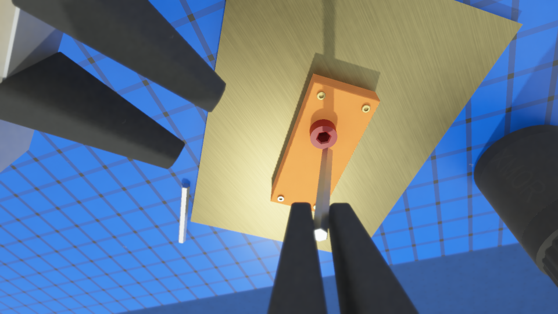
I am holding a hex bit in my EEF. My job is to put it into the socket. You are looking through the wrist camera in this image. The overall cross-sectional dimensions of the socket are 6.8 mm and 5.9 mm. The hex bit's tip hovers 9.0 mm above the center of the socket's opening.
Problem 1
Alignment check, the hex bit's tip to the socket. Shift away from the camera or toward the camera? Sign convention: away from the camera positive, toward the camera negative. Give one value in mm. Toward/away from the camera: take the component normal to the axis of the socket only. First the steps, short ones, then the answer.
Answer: Tip at (327, 152), socket at (323, 137)
Gap along the axis ≈ 9.0 mm
Pushed straight in, it lands at (325, 142)
Its miss has a component of 5.1 px away from the camera
Scale that way ≈ 1.61 px/mm
Offset = 5.1 / 1.61 = 3.2 mm
=> -3.2

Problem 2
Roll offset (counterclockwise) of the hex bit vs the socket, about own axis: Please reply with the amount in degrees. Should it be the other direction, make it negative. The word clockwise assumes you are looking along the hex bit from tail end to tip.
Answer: +15

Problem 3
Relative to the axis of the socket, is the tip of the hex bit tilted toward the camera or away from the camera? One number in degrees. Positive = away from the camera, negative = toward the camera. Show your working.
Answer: If it were straight, the hex bit would be seen about 35° from end-on
It's seen about 27° from end-on
Its tail end leans 35 - 27 = 8° toward the camera, so its tip points away from the camera
=> +8

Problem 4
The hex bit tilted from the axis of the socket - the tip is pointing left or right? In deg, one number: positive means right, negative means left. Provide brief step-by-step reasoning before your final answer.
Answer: Tip at (327, 152)
50 mm back along its center line: (321, 214)
If it were straight, that would be at (339, 229)
The difference has a component of 15.6 px left
At about 2.78 px/mm, that's 15.6 / 2.78 = 5.6 mm
Its tail end leans asin(5.6 / 50) = 6° that way, so its tip points right
=> +6
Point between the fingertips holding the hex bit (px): (319, 212)
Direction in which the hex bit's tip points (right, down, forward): [0.18, -0.46, 0.87]
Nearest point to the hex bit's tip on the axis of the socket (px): (325, 147)
